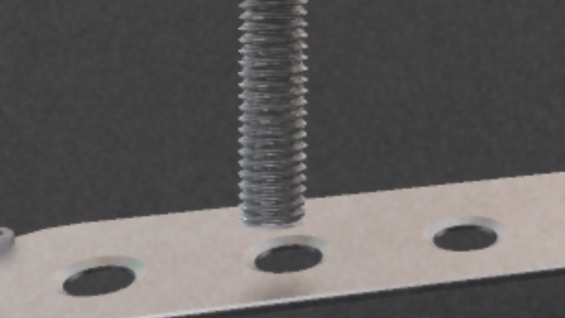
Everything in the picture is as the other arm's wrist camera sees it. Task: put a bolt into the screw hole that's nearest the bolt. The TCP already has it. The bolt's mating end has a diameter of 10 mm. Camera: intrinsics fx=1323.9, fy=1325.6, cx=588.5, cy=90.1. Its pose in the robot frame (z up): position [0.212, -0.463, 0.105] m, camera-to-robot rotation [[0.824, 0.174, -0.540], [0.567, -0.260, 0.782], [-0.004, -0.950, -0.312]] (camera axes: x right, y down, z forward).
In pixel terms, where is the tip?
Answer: (272, 222)
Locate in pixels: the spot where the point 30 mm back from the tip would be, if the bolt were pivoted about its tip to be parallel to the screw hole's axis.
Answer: (255, 29)
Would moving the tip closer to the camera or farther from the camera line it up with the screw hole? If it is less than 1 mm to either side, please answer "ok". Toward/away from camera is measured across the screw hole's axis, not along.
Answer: Farther
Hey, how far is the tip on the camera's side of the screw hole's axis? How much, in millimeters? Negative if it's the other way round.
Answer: 4
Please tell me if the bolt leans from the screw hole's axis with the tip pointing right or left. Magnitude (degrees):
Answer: Left, 4.9°
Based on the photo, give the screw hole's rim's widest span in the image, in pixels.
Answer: 69 px
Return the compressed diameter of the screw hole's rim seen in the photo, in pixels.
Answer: 28 px
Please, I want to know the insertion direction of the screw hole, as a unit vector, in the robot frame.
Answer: [0.00, 0.00, -1.00]
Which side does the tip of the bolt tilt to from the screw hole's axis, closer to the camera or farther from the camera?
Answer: Closer
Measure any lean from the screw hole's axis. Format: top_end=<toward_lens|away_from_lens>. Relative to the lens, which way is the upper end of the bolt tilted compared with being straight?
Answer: top_end=away_from_lens
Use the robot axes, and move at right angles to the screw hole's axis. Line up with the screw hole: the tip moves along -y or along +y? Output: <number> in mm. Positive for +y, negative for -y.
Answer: 4
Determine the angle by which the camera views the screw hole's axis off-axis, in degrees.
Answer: 65.5°
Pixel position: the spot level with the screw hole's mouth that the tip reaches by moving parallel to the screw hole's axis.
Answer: (276, 264)
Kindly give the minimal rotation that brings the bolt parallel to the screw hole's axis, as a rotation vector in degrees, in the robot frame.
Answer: [9, 3, 0]
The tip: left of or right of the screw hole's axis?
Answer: Left
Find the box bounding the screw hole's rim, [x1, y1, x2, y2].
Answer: [253, 239, 322, 268]
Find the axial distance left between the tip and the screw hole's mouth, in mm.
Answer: 7 mm
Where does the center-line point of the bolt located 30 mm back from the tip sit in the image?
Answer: (273, 23)
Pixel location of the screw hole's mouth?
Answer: (288, 253)
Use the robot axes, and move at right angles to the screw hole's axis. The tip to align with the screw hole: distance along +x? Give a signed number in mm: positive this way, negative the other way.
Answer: -1
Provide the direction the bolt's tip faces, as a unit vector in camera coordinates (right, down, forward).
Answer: [-0.04, 0.99, 0.15]
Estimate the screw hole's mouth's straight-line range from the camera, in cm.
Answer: 21.1 cm
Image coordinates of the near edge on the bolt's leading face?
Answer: (273, 230)
